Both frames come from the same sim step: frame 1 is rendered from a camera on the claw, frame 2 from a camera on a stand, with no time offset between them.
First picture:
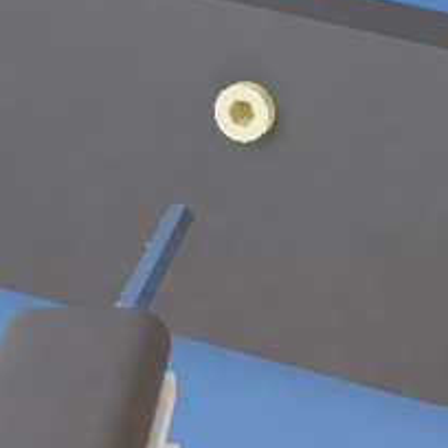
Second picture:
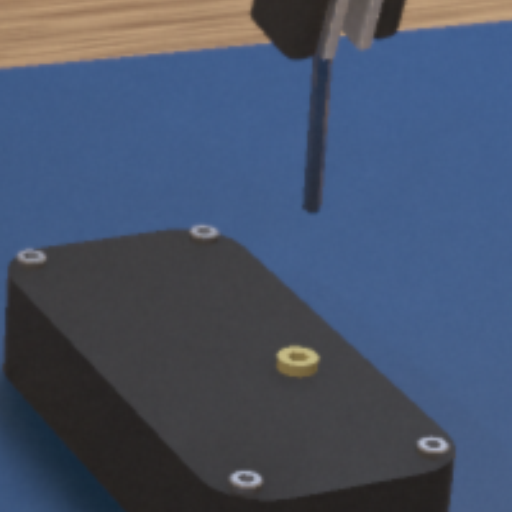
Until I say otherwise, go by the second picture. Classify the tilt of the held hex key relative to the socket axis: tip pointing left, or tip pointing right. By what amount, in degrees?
0.7° right
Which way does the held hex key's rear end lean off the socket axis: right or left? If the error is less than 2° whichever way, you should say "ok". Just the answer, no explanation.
ok
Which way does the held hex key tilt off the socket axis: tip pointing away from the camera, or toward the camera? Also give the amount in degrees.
13.0° away
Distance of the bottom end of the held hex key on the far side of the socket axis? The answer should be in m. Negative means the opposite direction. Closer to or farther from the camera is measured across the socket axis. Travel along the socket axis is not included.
-0.0059
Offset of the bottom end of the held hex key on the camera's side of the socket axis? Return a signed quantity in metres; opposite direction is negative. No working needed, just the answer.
0.0059
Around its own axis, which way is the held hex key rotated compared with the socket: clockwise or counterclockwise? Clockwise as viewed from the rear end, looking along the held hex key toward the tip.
Counterclockwise
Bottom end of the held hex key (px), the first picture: (180, 215)
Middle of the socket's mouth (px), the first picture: (241, 113)
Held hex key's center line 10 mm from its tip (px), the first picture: (156, 260)
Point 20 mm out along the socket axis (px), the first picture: (172, 155)
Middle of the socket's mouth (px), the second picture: (298, 356)
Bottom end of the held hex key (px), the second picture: (312, 208)
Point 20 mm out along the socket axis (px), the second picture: (307, 246)
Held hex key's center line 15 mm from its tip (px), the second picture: (317, 132)
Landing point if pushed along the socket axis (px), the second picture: (297, 372)
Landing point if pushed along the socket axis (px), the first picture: (279, 145)
